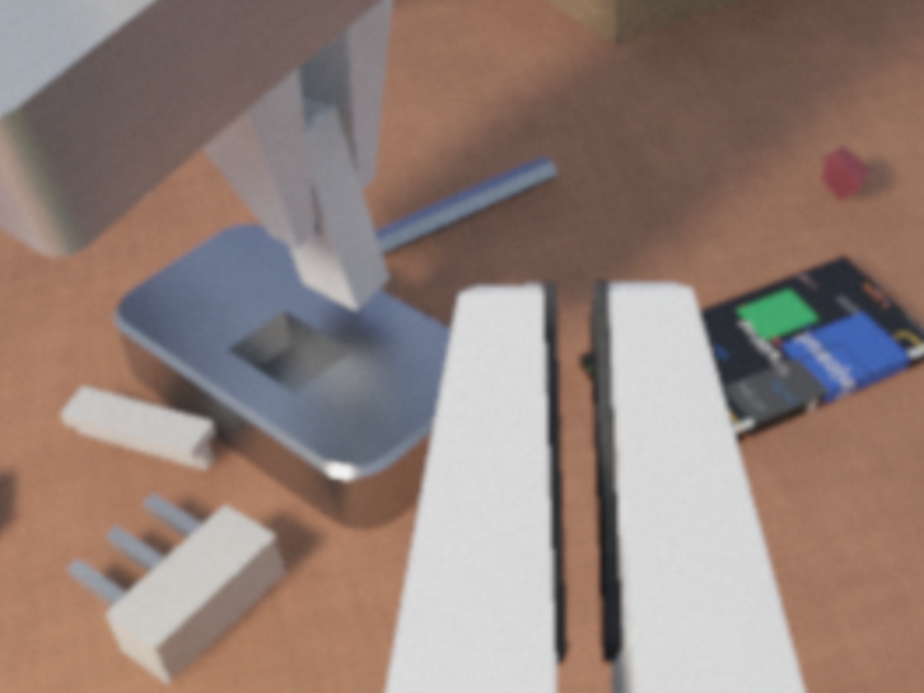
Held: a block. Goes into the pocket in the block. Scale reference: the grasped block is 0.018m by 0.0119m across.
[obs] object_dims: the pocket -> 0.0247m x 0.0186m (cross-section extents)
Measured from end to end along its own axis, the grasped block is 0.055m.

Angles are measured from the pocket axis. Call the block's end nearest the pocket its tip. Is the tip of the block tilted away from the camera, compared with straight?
Yes
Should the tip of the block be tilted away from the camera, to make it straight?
No
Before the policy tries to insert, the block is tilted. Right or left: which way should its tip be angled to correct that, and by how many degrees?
Left, 7.4 degrees
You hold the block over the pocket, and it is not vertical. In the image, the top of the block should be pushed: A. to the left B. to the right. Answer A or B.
B
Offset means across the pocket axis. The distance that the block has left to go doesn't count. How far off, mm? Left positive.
-16.7 mm
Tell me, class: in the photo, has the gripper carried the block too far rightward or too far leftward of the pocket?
It has carried it too far rightward.
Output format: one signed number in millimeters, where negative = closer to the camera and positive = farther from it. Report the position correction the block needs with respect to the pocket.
-11.5
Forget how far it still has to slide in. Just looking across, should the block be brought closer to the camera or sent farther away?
closer
